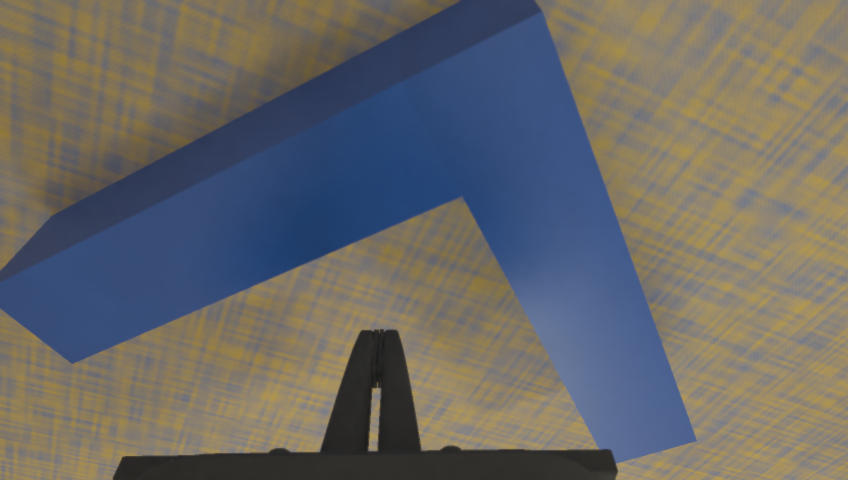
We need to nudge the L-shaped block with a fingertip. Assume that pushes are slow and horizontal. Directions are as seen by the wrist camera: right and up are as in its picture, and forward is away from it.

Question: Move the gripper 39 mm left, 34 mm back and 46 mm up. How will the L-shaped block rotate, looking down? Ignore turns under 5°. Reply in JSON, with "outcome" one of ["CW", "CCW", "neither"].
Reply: {"outcome": "CW"}

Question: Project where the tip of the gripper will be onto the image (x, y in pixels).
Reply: (191, 158)
